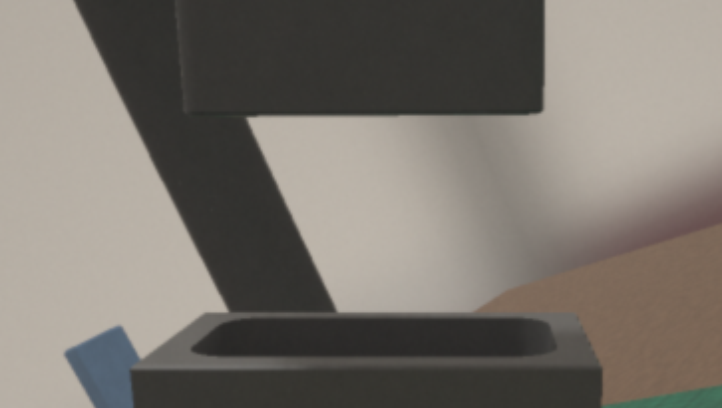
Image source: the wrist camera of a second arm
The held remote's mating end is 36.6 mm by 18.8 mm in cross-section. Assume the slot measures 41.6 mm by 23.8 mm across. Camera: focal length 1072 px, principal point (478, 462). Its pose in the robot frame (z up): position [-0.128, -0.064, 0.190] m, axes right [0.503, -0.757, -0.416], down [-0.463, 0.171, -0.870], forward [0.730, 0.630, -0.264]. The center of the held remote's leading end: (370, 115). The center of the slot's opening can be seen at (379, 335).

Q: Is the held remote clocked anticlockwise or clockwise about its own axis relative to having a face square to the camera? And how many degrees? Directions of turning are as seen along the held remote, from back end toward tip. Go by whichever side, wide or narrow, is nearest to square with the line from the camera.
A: clockwise, 5 deg
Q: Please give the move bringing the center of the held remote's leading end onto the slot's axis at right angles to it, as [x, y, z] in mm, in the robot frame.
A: [4.1, 2.9, 0.2]
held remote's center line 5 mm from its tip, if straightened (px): (369, 65)
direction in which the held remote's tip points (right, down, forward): [0.01, 0.95, 0.30]
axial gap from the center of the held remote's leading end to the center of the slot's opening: 25.0 mm
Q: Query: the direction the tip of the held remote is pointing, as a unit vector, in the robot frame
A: [-0.22, 0.35, -0.91]
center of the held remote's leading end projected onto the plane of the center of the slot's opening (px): (377, 344)
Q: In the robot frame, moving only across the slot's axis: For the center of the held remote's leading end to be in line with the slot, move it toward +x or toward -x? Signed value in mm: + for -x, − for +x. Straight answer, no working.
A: -4.1
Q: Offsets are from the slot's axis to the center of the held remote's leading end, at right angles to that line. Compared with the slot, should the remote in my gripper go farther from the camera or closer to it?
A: It should go farther from the camera.
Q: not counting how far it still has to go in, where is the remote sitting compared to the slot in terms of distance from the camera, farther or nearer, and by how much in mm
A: nearer, 5.0 mm
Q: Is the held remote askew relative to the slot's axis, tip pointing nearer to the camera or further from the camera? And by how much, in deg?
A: nearer, 1 deg
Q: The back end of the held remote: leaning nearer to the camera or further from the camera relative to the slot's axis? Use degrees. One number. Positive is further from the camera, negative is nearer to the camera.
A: 1
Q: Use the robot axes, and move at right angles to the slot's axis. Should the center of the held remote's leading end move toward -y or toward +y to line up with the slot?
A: +y
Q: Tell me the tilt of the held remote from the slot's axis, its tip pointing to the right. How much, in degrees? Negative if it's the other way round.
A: 0
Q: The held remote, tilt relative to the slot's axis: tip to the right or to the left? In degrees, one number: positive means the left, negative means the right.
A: 0
